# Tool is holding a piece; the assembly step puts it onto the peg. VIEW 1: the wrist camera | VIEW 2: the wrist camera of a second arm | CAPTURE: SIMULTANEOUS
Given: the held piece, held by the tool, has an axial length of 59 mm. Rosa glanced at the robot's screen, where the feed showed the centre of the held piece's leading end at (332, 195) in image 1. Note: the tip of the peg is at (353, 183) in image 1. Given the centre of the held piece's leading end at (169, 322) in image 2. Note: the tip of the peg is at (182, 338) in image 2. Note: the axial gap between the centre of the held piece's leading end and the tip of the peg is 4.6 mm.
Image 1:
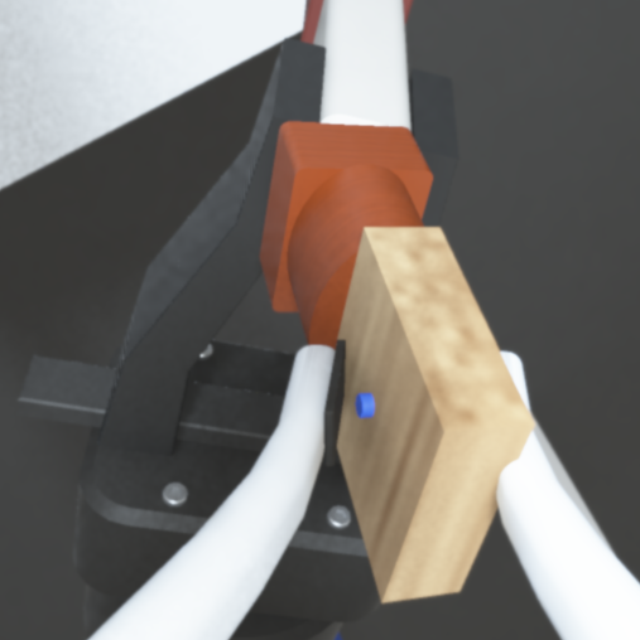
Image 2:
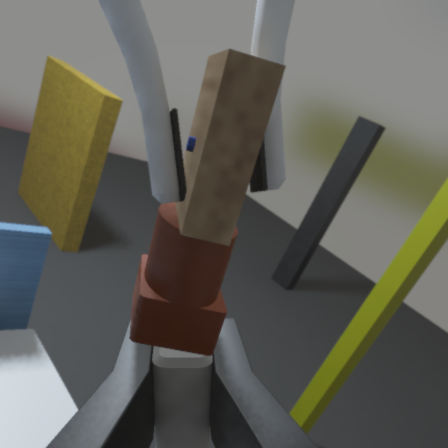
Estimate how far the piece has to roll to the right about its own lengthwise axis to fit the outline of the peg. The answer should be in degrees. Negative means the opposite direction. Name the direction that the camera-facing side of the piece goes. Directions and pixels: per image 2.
-3
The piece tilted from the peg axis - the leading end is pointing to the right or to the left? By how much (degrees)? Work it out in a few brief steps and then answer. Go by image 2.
Leading end at (169, 322)
50 mm back along its center line: (227, 111)
If it were straight, that would be at (167, 103)
The difference has a component of 60.9 px to the right
At about 4.99 px/mm, that's 60.9 / 4.99 = 12.2 mm
Its back end leans asin(12.2 / 50) = 14° that way, so its leading end points to the left
So: 14° left
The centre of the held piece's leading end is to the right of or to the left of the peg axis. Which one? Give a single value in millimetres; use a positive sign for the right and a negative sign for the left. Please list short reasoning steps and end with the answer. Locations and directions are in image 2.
Leading end at (169, 322), peg at (182, 338)
Gap along the axis ≈ 4.6 mm
Pushed straight on, it lands at (170, 337)
Its miss has a component of 12.5 px to the left
Scale that way ≈ 3.91 px/mm
Offset = 12.5 / 3.91 = 3.2 mm
So: -3.2
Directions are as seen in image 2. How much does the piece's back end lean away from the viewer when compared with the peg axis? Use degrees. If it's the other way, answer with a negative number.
2
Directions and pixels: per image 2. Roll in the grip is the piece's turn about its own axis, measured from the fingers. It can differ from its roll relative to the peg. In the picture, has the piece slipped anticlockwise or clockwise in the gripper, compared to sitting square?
clockwise
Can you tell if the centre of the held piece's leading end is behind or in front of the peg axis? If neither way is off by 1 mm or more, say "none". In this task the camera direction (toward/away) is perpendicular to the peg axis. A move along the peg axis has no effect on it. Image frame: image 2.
none
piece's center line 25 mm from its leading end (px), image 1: (373, 306)
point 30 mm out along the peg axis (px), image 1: (351, 313)
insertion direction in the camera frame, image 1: [-0.04, -0.66, 0.75]
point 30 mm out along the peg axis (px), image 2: (182, 224)
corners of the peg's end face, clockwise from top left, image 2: (162, 320), (203, 321), (205, 357), (159, 357)
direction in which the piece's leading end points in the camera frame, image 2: [-0.25, 0.87, 0.43]
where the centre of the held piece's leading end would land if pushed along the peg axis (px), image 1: (333, 178)
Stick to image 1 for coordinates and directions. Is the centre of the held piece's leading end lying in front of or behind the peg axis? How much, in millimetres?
0.7 mm in front
